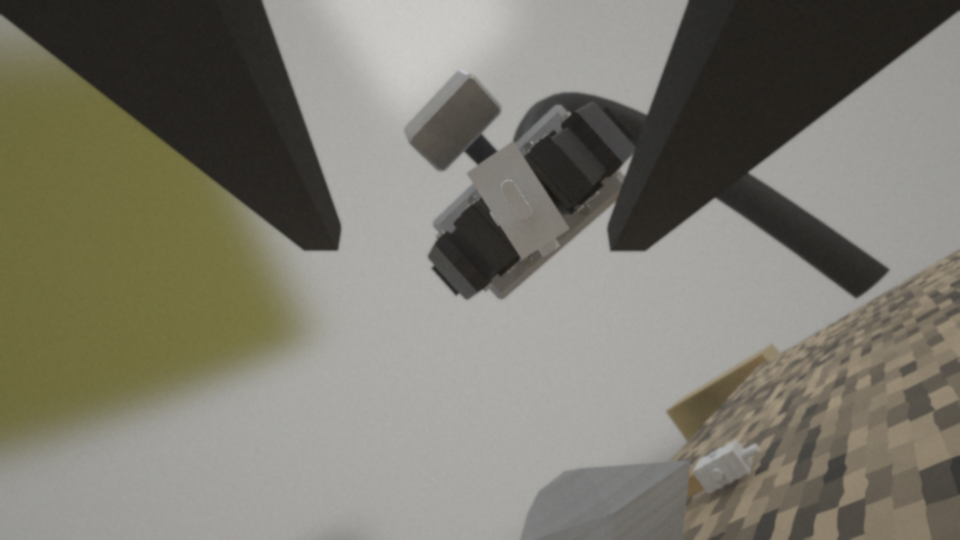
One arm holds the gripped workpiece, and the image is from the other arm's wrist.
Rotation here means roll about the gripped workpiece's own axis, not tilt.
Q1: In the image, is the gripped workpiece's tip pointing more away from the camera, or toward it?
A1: Toward
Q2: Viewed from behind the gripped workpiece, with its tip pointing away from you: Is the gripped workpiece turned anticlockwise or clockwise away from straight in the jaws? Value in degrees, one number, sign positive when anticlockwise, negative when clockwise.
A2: 9
